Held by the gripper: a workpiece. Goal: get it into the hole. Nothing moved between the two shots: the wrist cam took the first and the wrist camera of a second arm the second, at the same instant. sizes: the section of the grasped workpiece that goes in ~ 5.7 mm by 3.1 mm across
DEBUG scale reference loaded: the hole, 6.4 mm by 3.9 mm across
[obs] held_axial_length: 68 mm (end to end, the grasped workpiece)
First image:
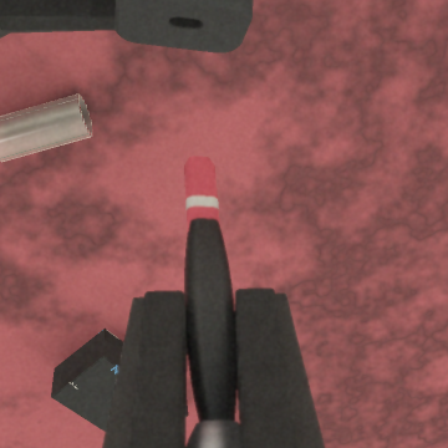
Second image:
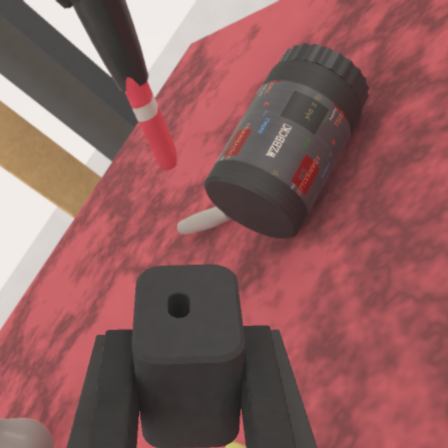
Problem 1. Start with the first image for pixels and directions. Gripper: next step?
Swing the workpiece's back end 5° to the left and 19° away from the viewer, pivoting on its tip. Move the workpiece 3.9 mm to the left. Then slide it straight in.
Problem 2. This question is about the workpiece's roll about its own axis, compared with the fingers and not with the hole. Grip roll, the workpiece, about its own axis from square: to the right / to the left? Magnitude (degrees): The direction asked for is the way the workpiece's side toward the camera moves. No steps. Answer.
right, 11°
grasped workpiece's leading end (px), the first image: (199, 160)
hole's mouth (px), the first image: (185, 23)
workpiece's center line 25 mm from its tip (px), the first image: (207, 282)
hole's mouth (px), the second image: (178, 304)
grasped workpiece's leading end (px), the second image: (170, 163)
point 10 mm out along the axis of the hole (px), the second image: (177, 262)
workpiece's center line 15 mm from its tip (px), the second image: (131, 75)
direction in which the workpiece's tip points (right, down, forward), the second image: [0.34, 0.74, 0.57]
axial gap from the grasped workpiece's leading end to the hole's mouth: 27.2 mm
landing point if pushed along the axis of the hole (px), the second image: (175, 290)
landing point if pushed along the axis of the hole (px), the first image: (206, 24)
